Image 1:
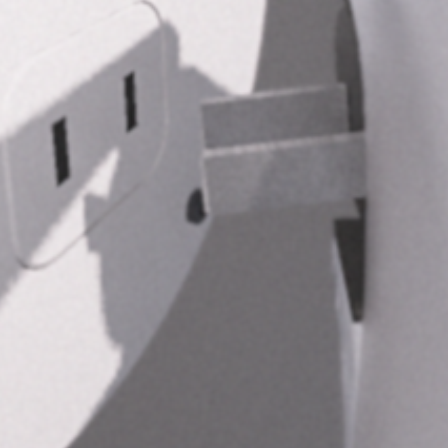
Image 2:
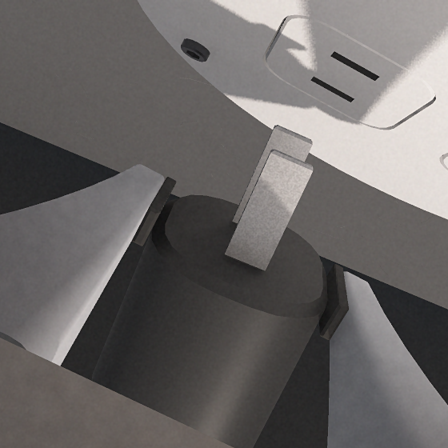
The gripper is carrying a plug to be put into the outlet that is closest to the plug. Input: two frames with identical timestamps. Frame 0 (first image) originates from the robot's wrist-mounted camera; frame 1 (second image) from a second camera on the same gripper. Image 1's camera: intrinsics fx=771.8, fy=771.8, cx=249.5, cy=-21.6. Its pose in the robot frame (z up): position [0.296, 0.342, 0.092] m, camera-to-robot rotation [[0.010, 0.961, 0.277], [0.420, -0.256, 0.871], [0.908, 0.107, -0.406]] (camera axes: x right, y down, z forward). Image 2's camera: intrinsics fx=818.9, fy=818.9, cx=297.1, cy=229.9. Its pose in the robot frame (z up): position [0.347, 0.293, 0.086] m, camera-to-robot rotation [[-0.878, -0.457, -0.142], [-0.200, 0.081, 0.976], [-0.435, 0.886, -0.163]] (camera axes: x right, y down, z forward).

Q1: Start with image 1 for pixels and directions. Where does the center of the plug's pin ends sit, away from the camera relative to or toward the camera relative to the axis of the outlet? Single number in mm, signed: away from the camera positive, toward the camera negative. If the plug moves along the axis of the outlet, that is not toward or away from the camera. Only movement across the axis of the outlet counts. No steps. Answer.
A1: 2.7
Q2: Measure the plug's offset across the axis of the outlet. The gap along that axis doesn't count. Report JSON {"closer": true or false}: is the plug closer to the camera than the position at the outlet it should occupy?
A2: {"closer": false}
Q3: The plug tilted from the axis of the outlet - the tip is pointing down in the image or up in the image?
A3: Down
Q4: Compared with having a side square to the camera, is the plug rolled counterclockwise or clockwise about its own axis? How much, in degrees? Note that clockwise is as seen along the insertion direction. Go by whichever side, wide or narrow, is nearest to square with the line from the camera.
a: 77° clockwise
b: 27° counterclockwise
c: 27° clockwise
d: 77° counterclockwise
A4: b
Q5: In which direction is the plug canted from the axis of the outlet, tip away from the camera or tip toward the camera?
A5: Toward
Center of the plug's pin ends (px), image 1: (201,153)
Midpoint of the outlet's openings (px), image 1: (98,125)
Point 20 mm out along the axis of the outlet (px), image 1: (266,162)
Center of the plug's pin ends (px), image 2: (293,144)
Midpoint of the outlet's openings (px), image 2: (343,78)
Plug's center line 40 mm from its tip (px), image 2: (192,363)
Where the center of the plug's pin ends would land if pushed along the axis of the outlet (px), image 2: (328,75)
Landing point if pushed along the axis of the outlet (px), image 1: (109,132)
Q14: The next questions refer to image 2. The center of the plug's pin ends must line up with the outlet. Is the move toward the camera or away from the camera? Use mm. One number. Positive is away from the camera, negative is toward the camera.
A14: -1.8
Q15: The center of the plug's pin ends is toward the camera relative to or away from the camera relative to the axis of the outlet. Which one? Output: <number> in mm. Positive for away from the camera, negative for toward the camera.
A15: 1.8
